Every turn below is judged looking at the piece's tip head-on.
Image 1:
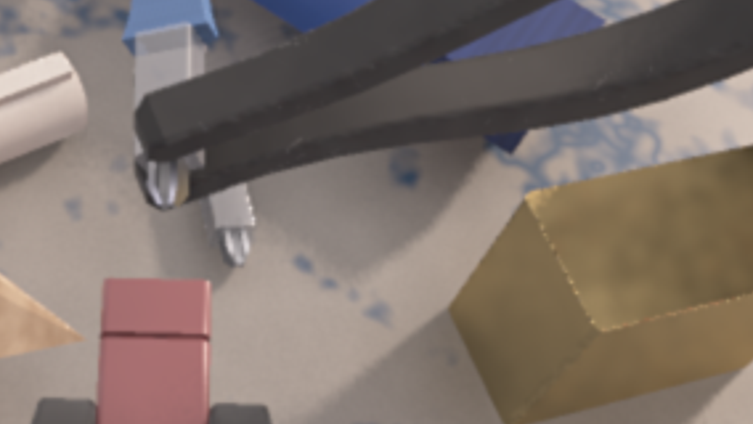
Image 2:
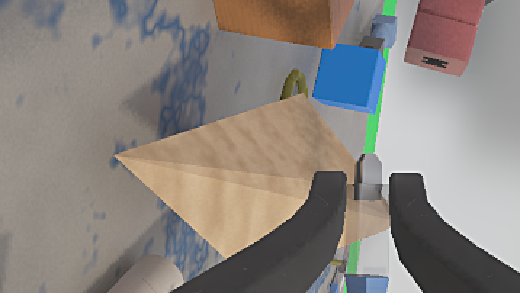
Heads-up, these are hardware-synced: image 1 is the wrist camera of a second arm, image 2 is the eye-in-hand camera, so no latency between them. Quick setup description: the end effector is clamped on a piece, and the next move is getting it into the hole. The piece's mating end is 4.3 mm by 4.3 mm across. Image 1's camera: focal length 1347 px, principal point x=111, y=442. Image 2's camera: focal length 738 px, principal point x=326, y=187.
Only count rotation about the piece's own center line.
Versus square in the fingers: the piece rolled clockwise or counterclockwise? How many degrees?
Counterclockwise, 22 deg
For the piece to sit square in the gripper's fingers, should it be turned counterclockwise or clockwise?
Clockwise
